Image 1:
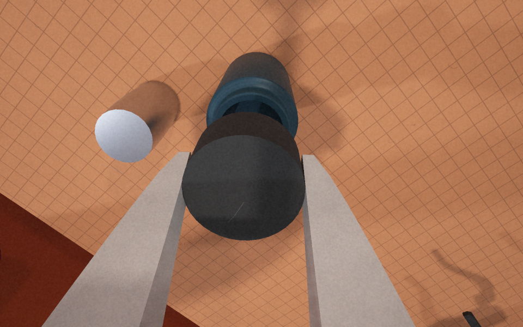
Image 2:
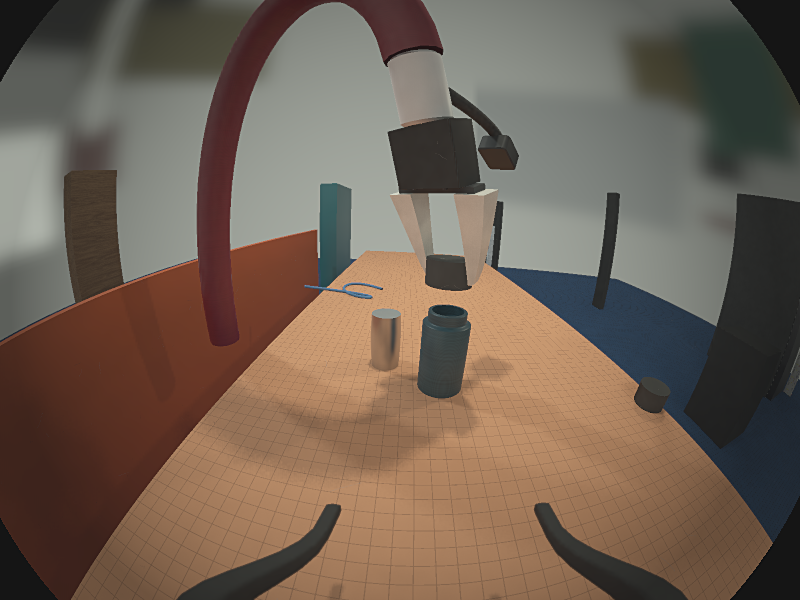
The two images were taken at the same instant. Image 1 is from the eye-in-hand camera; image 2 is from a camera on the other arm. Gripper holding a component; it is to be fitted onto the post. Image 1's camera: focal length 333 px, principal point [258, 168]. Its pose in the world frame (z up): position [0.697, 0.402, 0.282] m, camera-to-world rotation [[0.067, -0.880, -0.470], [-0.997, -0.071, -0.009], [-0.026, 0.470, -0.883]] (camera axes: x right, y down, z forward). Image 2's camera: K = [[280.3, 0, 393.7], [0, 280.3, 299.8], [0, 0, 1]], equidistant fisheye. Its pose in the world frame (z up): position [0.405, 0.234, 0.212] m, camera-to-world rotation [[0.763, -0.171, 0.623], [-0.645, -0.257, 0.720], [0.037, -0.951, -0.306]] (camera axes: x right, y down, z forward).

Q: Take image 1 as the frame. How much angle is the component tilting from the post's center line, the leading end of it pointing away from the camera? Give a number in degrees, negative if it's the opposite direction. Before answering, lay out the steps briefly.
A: If it were straight, the component would be seen about 27° from end-on
It's seen about 27° from end-on
Its back end leans 27 - 27 = 0°
Answer: 0

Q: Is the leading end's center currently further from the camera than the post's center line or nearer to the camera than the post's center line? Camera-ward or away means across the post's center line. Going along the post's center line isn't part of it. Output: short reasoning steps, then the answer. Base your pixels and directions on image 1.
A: Image 1: leading end at [247, 161], post at [251, 131]
Image 2: leading end at [448, 284], post at [448, 310]
Let g be the gap along the axis, d the offset away from image 1's camera, and s the offset to the right in image 1
s ≈ -0.1 mm
In image 1 it looks 14.1 mm out along the axis: 0.37 g + 0.93 d = 14.1
In image 2 it looks 26.6 mm out along the axis: 0.94 g - 0.25 d - 0.21 s = 26.6
Solving: g = 29.2 mm, d = 3.5 mm
Answer: further

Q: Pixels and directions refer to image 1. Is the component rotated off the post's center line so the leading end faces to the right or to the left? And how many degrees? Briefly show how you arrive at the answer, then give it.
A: Leading end at [247, 161]
20 mm back along its center line: [244, 183]
If it were straight, that would be at [244, 183]
The difference has a component of 0.0 px to the right
At about 2.41 px/mm, that's 0.0 / 2.41 = 0.0 mm
Its back end leans asin(0.0 / 20) = 0° that way
Answer: 0°
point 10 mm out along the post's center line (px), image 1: [250, 138]
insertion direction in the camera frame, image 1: [0.03, -0.47, 0.88]
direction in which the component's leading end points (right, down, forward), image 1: [0.03, -0.47, 0.88]
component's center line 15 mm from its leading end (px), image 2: [449, 270]
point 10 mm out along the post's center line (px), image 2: [449, 301]
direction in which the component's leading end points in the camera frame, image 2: [-0.04, 0.95, 0.31]
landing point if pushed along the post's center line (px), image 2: [445, 311]
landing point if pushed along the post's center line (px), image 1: [250, 137]

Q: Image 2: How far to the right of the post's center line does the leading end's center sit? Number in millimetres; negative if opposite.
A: -2.5
